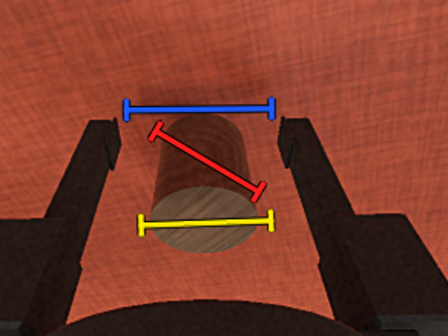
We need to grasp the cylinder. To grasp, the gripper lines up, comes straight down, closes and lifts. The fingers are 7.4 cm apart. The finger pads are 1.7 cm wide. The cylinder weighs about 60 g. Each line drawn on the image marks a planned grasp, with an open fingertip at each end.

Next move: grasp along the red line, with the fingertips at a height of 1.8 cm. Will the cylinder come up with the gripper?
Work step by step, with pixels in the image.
Open fingertips: (155, 131) and (258, 191)
Way in: clear.
The fingers overlap it by 3.2 cm from their tips.
Width at the pads: 5.0 cm
Once gripped, the pads press on it head-on.
Weight: about 60 g
Center of mass: (203, 179), 0.7 cm horizontally from the middle of where it's gripped
The pads can hold that.
Answer: Yes
